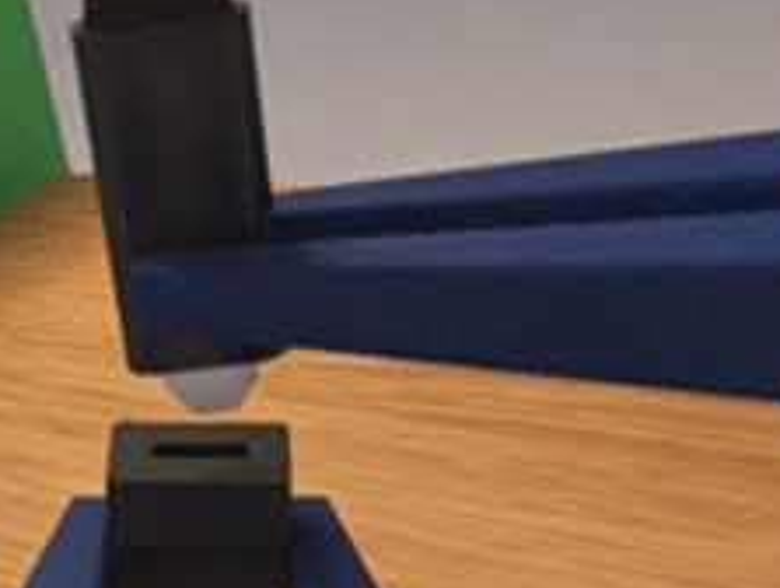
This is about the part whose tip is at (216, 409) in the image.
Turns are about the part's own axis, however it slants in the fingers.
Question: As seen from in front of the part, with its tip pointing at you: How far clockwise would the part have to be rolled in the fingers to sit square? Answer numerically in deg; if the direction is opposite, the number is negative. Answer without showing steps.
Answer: 0

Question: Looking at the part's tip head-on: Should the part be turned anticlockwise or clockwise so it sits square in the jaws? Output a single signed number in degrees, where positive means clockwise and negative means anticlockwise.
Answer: 0

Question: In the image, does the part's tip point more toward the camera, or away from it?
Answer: away
